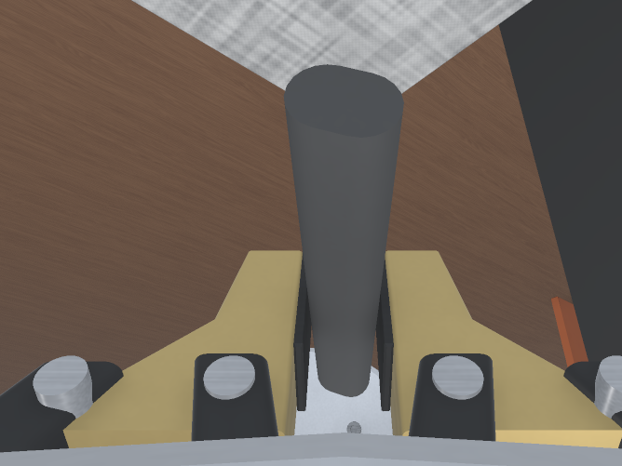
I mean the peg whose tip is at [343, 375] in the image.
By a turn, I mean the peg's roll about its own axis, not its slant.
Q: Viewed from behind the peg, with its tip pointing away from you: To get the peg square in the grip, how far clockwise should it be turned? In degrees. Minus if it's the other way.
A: -18
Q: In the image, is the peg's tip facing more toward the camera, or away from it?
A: Away
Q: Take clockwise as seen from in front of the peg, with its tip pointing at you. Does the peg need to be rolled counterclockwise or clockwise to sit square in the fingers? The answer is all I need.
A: Clockwise
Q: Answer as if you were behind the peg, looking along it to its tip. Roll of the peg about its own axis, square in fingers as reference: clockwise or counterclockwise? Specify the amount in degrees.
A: Clockwise, 18 deg
